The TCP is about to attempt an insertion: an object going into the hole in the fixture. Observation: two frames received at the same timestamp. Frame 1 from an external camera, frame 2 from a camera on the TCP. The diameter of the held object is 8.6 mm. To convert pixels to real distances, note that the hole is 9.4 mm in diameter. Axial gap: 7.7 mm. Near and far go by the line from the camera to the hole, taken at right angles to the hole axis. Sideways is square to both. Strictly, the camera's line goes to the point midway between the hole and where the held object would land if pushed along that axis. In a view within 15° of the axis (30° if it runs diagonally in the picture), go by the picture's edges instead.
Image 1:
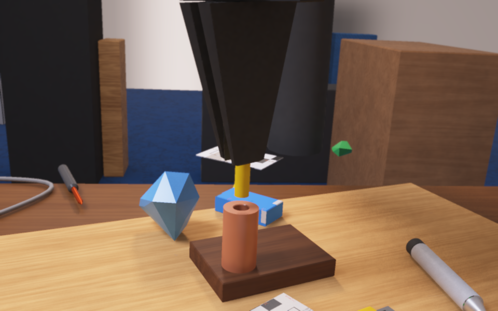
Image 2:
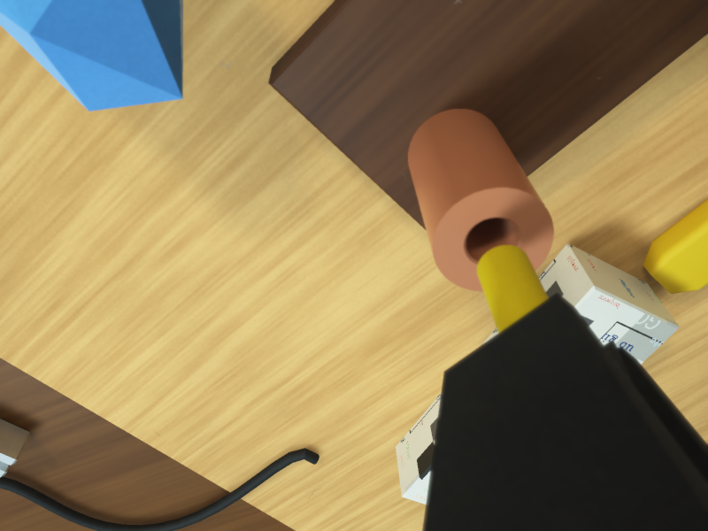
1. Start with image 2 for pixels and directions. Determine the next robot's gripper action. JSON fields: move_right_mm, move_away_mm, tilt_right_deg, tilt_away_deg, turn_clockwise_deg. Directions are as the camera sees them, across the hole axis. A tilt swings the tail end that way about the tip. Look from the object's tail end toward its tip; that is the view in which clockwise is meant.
{"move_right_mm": 0.1, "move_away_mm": -0.1, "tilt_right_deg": 0, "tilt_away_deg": 0, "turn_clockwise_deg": 0}
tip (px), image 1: x=241, y=195
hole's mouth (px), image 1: x=241, y=207
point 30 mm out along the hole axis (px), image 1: x=243, y=159
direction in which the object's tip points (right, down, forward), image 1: [-0.05, 0.96, 0.29]
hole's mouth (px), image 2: x=492, y=242
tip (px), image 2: x=503, y=267
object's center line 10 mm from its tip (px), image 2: x=518, y=303
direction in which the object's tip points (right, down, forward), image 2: [-0.04, -0.55, 0.83]
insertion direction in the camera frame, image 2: [-0.04, -0.55, 0.83]
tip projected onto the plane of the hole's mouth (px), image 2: x=492, y=242
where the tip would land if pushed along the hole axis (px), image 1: x=241, y=207
